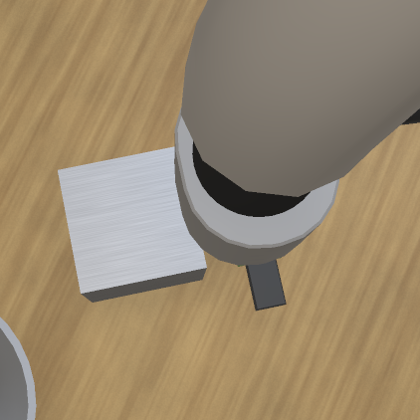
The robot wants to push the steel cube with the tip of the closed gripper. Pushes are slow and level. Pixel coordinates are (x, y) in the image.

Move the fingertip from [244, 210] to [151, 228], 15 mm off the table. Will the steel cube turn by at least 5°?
No.
